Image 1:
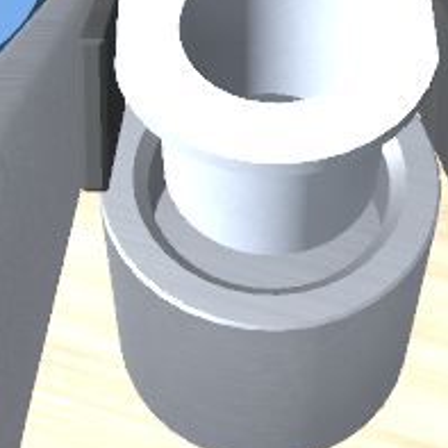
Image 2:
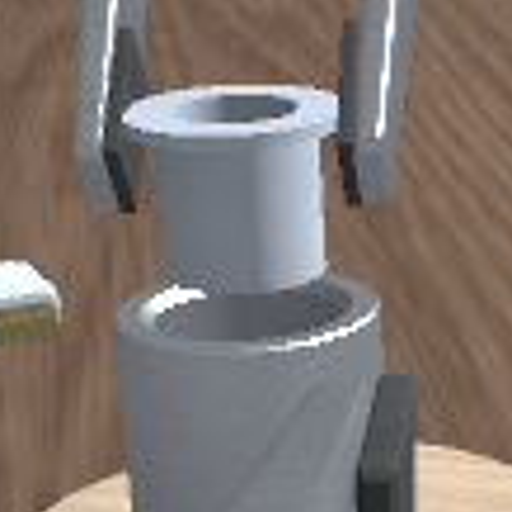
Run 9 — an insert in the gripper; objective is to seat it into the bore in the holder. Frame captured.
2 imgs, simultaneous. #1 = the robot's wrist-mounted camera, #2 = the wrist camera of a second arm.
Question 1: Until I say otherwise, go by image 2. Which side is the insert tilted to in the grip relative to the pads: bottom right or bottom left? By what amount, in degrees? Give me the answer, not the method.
left, 1°
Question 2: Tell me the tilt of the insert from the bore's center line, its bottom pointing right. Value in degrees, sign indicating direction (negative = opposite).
-1
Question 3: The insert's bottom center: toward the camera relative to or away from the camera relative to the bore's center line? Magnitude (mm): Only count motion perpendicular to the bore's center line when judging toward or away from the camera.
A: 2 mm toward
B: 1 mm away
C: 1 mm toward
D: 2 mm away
D
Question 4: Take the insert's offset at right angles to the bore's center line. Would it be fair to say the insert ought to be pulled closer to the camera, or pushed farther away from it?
pulled
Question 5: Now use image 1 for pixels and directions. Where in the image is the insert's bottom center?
(271, 161)
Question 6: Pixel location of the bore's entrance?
(269, 172)
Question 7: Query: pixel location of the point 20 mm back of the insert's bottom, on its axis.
(274, 42)
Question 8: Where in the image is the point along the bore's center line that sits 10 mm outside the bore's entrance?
(271, 119)
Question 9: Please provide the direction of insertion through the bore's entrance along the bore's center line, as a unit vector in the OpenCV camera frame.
[0.01, 0.62, 0.79]
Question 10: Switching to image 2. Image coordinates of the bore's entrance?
(246, 306)
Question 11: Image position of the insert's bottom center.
(245, 269)
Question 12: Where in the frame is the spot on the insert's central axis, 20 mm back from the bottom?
(235, 128)
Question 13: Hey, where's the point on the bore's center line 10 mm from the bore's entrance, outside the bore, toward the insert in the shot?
(240, 237)
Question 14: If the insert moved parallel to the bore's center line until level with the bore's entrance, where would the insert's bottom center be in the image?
(247, 303)
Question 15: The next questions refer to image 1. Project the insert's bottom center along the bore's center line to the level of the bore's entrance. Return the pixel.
(269, 185)
